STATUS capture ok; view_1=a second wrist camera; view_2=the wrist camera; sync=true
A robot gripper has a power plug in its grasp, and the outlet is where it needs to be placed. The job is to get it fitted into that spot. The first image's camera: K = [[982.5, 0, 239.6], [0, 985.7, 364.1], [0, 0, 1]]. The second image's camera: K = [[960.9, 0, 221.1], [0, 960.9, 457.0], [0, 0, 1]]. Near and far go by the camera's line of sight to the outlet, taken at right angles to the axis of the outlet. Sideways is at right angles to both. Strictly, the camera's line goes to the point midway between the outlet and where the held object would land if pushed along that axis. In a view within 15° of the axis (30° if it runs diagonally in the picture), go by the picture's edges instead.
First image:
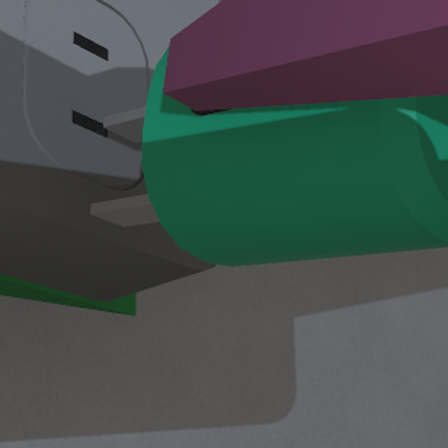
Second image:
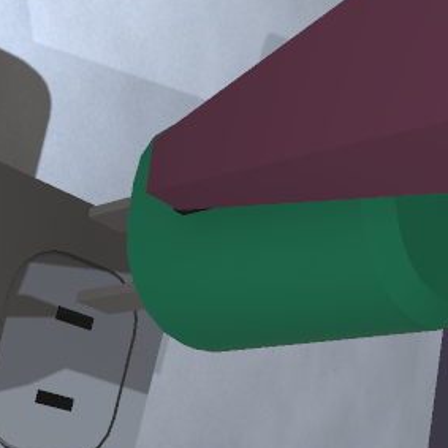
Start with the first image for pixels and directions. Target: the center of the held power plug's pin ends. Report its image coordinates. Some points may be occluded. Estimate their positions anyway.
(112, 172)

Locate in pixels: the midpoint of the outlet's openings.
(90, 84)

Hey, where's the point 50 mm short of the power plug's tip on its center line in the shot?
(412, 112)

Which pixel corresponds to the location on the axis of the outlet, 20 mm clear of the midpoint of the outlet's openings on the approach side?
(188, 32)

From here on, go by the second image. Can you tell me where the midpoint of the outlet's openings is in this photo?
(64, 359)

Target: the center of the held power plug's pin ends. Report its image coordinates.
(97, 261)

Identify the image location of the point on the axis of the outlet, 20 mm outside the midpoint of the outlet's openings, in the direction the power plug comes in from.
(152, 374)

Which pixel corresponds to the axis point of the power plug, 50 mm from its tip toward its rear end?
(391, 200)

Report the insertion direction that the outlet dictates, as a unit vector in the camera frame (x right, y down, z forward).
[-0.70, -0.17, 0.69]

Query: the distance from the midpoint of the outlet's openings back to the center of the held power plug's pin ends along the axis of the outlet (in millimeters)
3.7 mm

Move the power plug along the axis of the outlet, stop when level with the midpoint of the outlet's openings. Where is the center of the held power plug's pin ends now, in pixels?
(82, 261)

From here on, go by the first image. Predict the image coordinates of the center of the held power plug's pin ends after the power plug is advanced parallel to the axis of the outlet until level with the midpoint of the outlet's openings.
(95, 180)

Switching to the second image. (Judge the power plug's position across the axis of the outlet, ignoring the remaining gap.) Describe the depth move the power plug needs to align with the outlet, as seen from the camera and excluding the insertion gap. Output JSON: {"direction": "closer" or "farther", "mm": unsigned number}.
{"direction": "closer", "mm": 1.6}

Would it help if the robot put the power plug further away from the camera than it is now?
No

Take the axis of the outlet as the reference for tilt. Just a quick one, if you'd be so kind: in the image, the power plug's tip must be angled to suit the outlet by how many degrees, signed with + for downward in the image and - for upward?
-10°

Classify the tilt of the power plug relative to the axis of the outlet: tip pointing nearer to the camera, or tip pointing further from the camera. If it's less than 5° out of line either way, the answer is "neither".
neither
